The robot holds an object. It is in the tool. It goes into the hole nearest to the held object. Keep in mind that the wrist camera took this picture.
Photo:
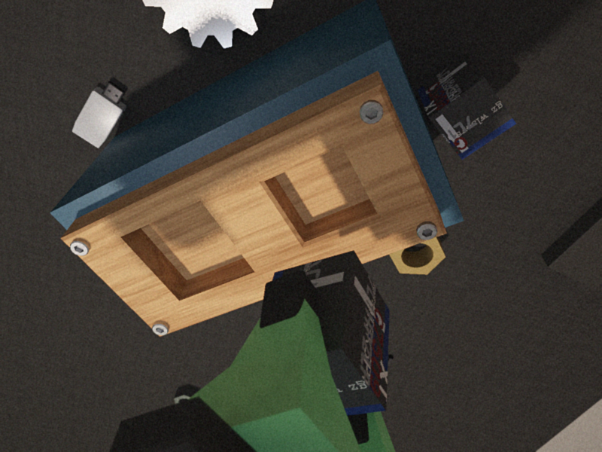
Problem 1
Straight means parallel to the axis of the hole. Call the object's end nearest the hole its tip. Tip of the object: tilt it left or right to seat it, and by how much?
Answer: Left by 7°
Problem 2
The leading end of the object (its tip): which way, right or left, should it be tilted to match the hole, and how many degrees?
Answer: Left, 7°
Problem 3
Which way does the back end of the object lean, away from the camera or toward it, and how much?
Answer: Away from the camera, 4 degrees.
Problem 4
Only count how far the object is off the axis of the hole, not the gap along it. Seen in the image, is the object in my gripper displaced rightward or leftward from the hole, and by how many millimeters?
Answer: Rightward, 3.7 mm
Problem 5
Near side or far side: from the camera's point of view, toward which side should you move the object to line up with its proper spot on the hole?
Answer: Near side
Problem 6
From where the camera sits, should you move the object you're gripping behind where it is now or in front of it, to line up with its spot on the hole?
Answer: In front
